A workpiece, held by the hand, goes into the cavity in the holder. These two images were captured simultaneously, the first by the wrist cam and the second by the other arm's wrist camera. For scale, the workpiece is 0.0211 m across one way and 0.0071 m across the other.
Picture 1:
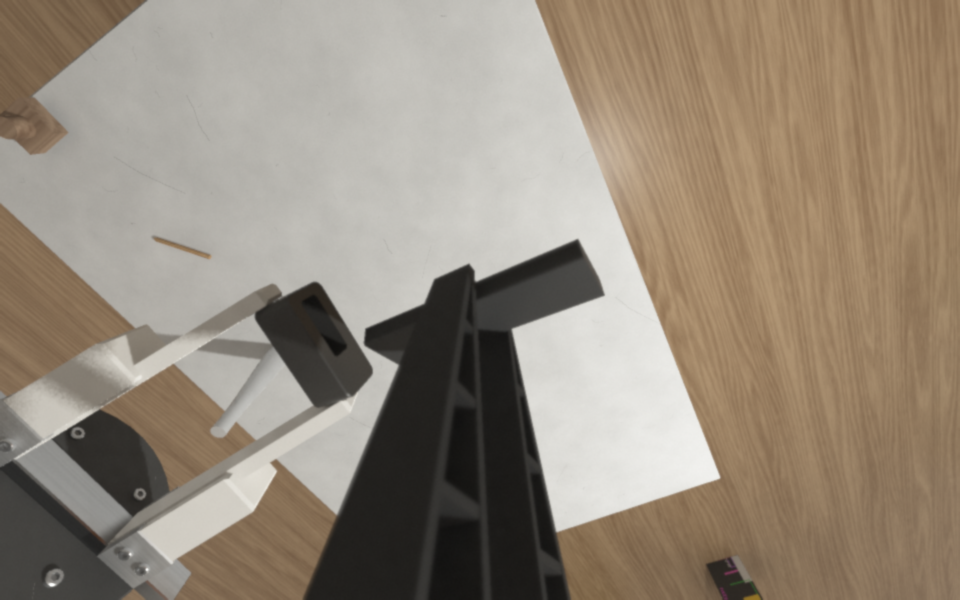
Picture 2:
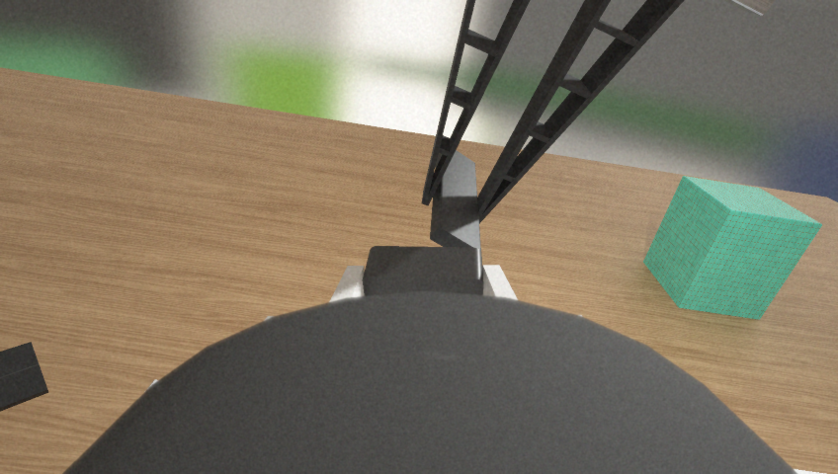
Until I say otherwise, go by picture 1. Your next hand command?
Roll the workpiece 36 deg clockwise, as seen from its tail end. Shift the workpiece 15 mm toward the top of the picture and 7 mm to the near side. Then guide it straight in.
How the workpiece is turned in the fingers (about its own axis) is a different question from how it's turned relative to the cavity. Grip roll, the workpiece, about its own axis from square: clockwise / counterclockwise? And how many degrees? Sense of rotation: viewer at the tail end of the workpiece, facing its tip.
Counterclockwise, 13 deg
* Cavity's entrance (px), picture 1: (325, 325)
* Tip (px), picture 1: (385, 348)
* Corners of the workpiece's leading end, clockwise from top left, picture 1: (365, 326), (405, 351), (405, 368), (363, 345)
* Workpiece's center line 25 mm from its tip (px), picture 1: (446, 325)
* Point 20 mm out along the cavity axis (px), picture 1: (370, 306)
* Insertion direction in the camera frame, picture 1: [-0.86, 0.34, 0.38]
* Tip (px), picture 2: (455, 245)
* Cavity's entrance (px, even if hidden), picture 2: (411, 263)
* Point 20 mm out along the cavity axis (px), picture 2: (415, 229)
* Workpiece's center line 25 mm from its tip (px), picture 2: (455, 209)
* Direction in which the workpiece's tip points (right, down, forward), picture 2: [-0.07, 0.62, -0.79]
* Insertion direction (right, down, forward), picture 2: [-0.07, 0.63, -0.77]
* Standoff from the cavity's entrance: 14 mm
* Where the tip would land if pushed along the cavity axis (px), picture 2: (455, 270)
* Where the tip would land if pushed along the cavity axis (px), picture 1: (355, 360)
